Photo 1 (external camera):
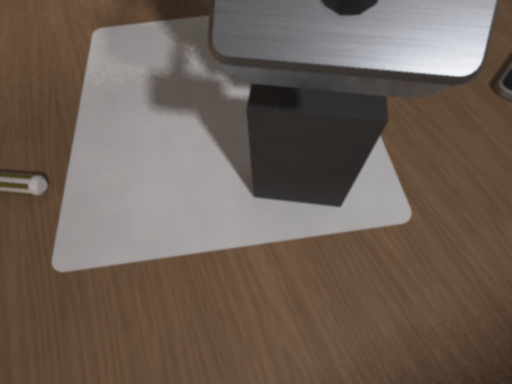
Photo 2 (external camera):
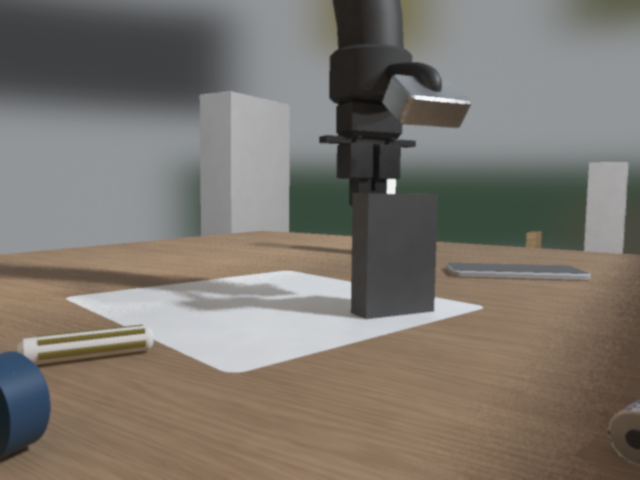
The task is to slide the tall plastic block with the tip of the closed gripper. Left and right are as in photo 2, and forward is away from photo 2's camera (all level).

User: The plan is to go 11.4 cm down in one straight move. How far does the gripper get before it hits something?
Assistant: About 8.1 cm
